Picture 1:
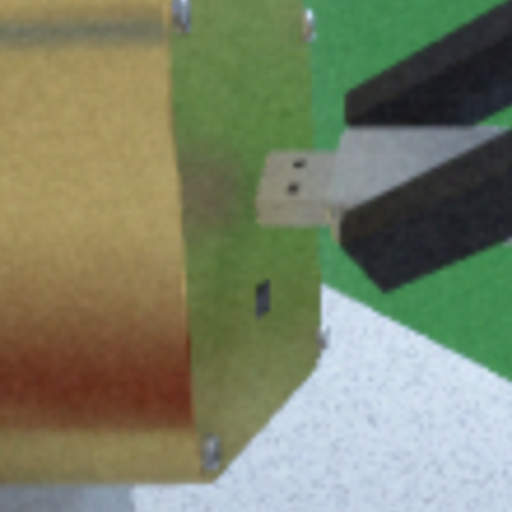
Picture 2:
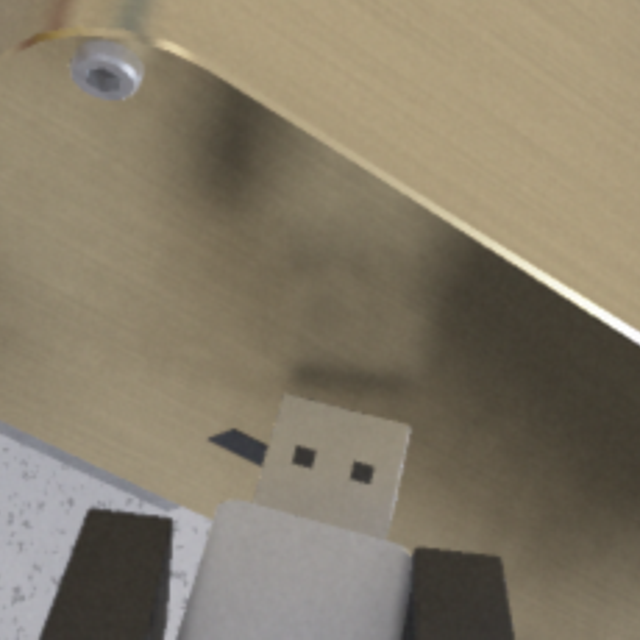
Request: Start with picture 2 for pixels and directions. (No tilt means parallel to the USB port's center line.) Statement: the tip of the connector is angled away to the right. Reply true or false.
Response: true
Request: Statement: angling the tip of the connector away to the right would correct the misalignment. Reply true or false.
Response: false
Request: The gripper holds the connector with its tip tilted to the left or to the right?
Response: The tip is tilted to the right.
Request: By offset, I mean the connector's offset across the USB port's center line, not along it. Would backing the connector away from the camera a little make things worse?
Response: No
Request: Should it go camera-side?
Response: No.
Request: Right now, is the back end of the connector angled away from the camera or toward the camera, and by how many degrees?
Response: Toward the camera, 4 degrees
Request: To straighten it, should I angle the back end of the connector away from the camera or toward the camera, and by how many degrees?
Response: Away from the camera, 4 degrees
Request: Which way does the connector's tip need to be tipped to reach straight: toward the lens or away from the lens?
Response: Toward the lens, by 4°.
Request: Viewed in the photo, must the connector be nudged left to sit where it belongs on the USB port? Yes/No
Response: Yes
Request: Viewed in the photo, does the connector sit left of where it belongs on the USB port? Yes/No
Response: No
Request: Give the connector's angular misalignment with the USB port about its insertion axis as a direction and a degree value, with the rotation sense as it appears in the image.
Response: anticlockwise 37 deg
